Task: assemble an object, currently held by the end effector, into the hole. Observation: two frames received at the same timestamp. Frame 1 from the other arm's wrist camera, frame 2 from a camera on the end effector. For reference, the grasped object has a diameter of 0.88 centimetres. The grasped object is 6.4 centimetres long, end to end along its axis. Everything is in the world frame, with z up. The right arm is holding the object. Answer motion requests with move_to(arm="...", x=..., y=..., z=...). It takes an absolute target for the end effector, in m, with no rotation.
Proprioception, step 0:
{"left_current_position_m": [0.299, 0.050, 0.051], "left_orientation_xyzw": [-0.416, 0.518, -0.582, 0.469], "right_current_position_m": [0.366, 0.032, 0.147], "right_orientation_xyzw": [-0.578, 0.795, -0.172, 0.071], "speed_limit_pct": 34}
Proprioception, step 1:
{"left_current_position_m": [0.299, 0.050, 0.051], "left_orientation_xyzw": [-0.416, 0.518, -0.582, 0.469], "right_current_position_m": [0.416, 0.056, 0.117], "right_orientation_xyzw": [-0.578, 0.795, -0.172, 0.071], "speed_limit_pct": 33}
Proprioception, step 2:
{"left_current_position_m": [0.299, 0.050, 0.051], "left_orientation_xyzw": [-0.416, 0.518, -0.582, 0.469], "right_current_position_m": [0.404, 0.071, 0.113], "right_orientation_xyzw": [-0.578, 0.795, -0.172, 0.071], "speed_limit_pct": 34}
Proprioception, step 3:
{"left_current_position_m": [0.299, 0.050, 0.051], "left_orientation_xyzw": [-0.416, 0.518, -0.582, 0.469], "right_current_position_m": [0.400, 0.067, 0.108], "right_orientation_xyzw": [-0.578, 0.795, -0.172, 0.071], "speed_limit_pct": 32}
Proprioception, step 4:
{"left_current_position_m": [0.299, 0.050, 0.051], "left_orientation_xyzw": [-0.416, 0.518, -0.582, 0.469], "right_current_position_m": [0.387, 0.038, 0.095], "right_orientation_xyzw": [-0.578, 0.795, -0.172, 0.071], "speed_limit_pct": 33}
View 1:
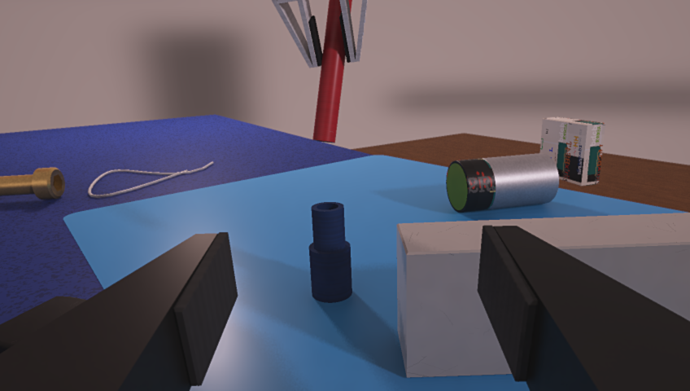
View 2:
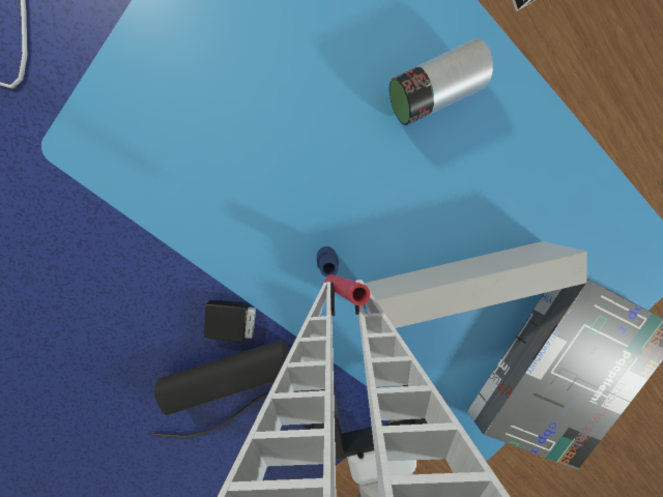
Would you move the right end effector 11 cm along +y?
move_to(arm="right", x=0.387, y=0.148, z=0.095)
